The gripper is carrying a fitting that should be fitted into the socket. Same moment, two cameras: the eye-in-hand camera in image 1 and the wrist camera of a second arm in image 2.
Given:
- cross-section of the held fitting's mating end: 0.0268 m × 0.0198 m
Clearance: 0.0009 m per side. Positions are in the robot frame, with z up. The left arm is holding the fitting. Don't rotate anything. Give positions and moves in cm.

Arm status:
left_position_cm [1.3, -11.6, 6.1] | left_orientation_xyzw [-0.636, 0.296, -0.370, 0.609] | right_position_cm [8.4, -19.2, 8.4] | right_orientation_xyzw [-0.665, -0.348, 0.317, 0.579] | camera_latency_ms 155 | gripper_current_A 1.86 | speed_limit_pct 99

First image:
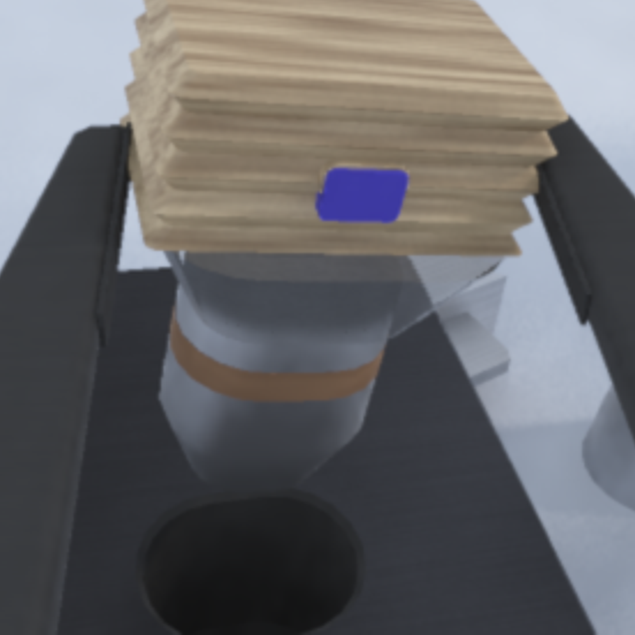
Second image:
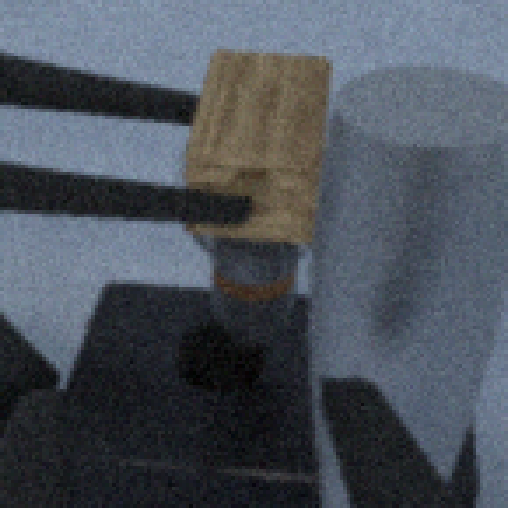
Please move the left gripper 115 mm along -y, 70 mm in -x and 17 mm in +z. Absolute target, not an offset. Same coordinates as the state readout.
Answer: [-5.7, -23.1, 7.8]
